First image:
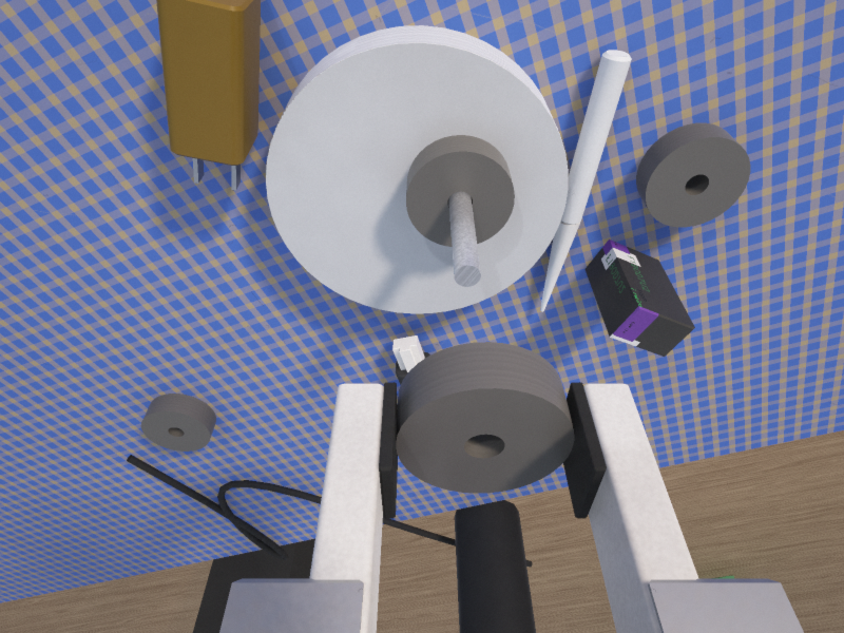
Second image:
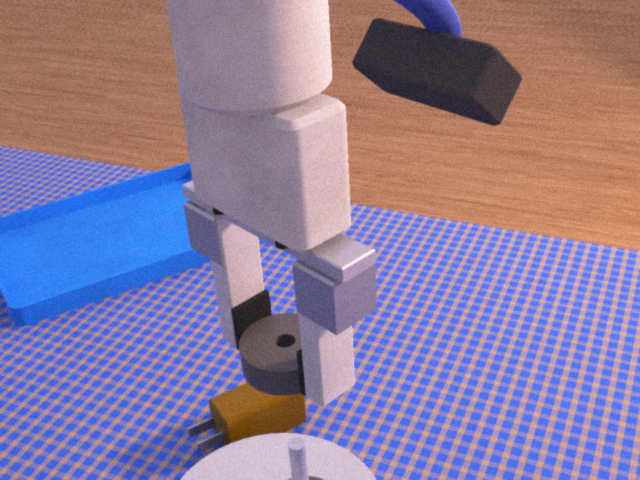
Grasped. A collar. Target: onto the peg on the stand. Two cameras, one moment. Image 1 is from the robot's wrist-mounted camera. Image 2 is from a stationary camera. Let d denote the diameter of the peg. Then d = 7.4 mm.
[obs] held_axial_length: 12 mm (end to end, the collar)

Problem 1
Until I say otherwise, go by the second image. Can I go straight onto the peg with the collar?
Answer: Yes. It's lined up and straight, so slide it straight on.
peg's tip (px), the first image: (467,276)
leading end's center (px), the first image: (479,399)
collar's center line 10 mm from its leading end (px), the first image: (483,437)
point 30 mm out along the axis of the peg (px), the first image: (475,355)
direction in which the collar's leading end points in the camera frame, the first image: [0.00, -0.67, 0.74]
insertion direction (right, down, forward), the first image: [0.00, -0.67, 0.74]
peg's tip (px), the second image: (296,443)
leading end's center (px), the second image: (287,364)
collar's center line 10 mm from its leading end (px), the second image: (285,345)
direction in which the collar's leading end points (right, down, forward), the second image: [0.06, 0.85, 0.52]
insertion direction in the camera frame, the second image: [0.06, 0.85, 0.52]
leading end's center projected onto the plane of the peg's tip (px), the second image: (296,443)
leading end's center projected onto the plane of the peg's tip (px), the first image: (467,276)
